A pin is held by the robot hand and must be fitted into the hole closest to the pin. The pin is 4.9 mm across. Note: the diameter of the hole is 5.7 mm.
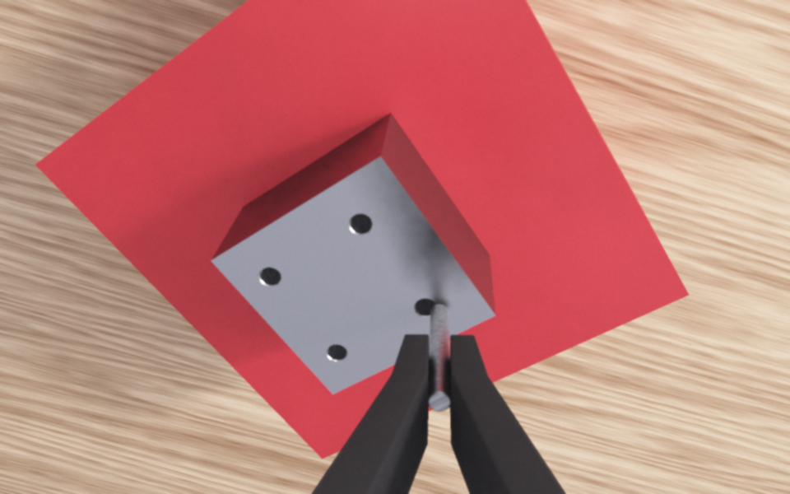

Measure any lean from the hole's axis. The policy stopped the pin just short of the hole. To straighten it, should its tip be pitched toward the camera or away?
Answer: Its tip should be pitched toward the camera.
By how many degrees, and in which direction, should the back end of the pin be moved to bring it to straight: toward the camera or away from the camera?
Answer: 9°, away from the camera
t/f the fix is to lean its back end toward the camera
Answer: false
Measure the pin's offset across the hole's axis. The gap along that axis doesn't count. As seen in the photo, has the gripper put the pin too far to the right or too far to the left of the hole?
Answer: It has put it too far to the right.
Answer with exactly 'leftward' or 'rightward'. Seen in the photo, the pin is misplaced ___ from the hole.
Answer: rightward
